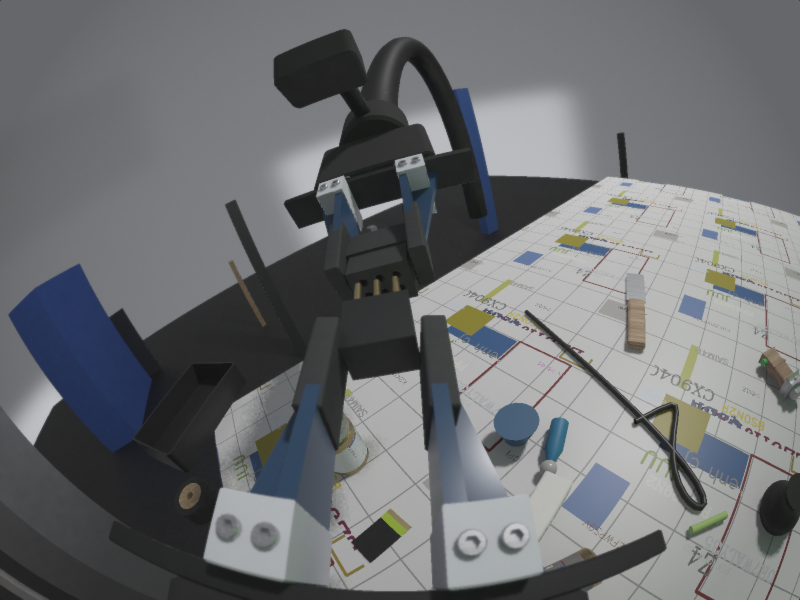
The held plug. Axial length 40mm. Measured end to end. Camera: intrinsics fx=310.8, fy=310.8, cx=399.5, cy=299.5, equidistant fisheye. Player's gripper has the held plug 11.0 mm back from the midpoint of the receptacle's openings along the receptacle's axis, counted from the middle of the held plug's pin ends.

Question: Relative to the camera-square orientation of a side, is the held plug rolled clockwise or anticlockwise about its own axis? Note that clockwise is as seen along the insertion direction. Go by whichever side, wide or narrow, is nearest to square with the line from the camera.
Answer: anticlockwise
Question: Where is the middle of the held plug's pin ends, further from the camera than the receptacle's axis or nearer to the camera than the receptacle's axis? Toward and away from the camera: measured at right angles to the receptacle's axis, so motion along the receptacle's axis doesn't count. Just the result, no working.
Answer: nearer
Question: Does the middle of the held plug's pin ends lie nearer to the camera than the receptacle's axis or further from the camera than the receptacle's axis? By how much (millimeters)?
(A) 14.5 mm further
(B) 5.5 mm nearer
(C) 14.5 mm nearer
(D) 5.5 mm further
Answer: B
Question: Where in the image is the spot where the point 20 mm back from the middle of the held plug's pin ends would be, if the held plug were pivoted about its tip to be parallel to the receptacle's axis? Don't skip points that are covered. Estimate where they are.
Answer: x=376, y=321
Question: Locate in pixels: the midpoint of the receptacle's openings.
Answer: x=382, y=285
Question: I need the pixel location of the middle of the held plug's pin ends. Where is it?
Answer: x=378, y=290
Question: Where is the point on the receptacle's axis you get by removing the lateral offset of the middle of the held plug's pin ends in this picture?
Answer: x=381, y=300
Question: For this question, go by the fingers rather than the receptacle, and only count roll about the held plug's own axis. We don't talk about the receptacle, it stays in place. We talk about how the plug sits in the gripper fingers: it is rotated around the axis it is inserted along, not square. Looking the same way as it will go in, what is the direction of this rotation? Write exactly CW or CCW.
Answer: CCW
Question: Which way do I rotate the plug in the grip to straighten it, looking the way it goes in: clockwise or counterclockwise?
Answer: clockwise
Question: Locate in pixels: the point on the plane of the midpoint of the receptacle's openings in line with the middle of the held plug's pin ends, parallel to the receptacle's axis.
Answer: x=379, y=276
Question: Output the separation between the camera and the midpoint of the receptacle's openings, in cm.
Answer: 14.6 cm
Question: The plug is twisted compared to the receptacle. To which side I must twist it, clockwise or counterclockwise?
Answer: Counterclockwise
